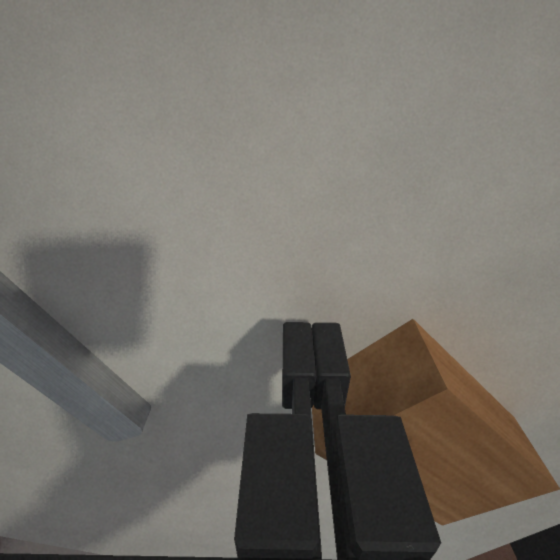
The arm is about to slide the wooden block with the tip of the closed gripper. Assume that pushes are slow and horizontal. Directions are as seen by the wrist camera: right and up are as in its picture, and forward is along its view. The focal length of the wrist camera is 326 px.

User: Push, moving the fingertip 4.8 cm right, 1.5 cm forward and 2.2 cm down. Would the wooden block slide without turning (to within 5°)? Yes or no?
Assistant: No

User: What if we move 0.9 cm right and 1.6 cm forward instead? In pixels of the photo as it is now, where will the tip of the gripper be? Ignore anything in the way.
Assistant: [329, 331]
